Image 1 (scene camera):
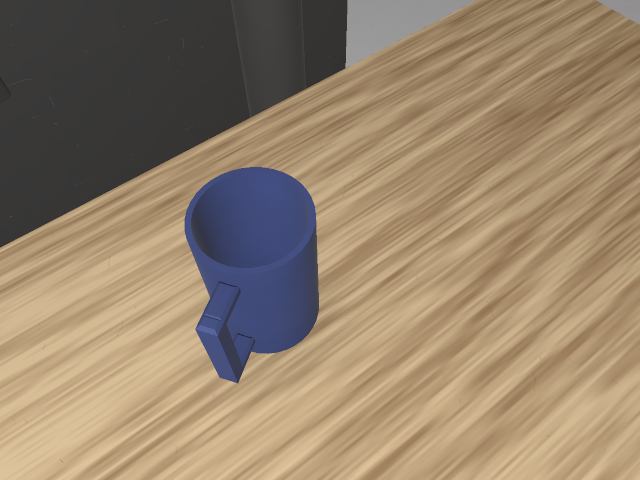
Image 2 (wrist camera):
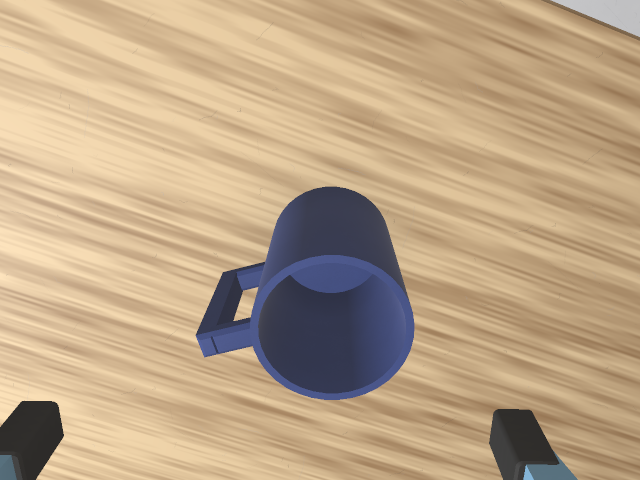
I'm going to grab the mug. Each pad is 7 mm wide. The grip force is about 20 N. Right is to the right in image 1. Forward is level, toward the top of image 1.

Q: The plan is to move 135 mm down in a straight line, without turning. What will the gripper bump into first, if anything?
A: Nothing
